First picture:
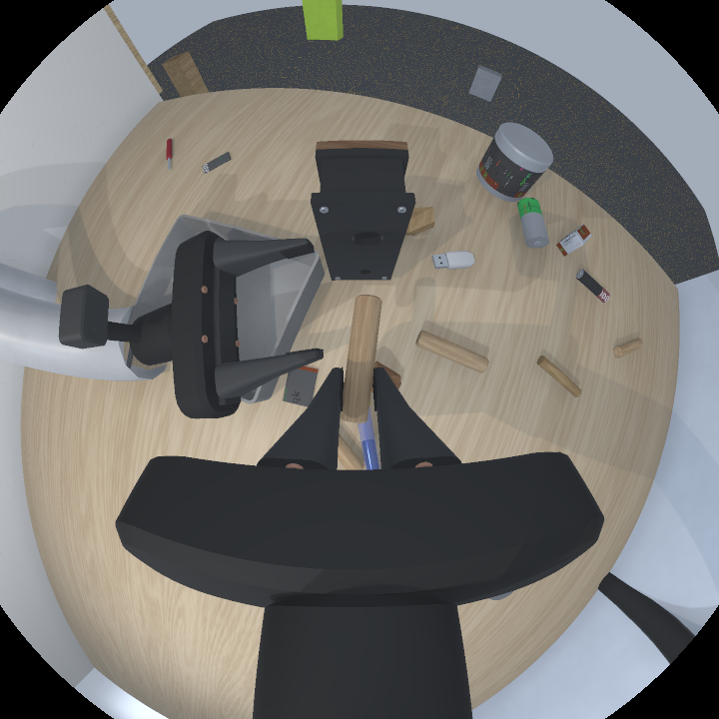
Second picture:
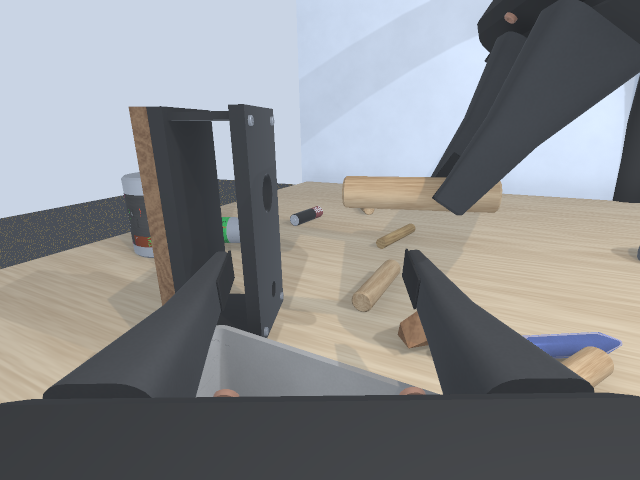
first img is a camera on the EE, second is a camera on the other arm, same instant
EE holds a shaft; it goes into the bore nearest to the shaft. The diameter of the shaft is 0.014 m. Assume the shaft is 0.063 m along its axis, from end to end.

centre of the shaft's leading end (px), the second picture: (344, 191)
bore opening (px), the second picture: (267, 193)
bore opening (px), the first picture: (367, 239)
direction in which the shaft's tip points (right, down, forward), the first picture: [0.13, -0.99, 0.07]
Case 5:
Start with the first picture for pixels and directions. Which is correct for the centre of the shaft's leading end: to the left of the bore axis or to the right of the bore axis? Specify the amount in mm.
0 mm
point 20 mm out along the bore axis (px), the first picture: (368, 272)
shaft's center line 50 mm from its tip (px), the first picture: (356, 394)
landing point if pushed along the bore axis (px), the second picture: (267, 191)
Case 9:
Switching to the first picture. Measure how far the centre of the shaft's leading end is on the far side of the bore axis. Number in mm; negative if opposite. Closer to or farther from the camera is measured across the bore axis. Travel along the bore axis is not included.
-1
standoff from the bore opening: 35 mm
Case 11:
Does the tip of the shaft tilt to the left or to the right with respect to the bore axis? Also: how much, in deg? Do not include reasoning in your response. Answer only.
right, 8 degrees
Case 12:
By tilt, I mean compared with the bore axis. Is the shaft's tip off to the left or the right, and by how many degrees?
The right, 8°
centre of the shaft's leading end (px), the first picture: (368, 298)
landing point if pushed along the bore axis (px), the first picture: (367, 239)
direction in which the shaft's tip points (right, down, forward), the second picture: [-0.97, -0.06, 0.23]
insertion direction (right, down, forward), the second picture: [-0.99, -0.01, 0.10]
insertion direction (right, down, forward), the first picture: [-0.01, -1.00, 0.07]
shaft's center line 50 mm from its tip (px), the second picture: (463, 194)
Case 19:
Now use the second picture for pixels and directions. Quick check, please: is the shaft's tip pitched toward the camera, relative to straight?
No
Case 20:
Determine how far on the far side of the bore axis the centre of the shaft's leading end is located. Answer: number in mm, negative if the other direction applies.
0
